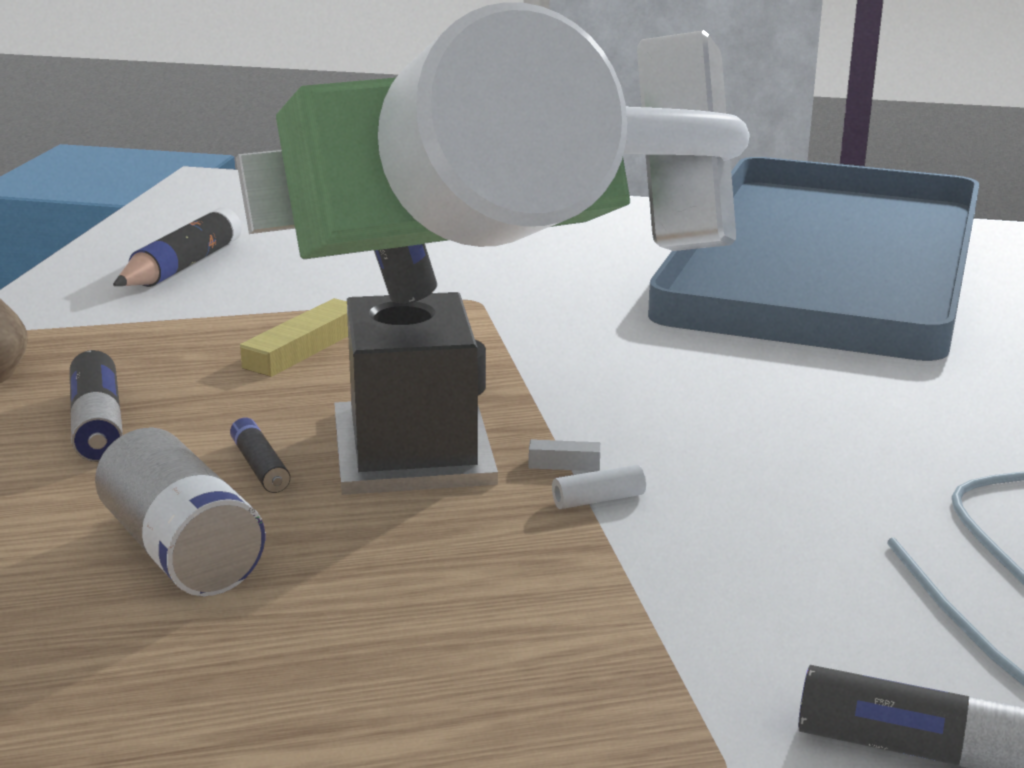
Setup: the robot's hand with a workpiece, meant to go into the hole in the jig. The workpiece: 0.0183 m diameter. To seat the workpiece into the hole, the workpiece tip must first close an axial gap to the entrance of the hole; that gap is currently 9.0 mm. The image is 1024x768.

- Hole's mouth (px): (402, 312)
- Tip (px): (413, 291)
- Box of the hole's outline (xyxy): [373, 302, 431, 323]
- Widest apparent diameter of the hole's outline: 58 px
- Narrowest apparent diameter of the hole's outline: 21 px
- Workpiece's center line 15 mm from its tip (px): (402, 255)
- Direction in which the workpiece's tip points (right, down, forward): [0.24, 0.82, 0.51]
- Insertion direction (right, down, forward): [-0.01, 0.91, 0.42]
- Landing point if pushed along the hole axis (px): (414, 314)
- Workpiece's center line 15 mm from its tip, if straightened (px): (412, 252)
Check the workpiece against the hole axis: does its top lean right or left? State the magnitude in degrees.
Left, 15°
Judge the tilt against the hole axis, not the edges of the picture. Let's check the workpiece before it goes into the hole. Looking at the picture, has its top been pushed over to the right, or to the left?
Left
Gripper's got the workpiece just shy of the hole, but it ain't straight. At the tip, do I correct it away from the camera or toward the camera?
Toward
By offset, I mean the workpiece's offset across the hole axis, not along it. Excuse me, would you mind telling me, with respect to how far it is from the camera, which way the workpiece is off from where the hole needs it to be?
Too near the camera
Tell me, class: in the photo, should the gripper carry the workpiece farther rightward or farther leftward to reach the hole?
It should carry it farther leftward.
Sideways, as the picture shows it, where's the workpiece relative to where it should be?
Too far right
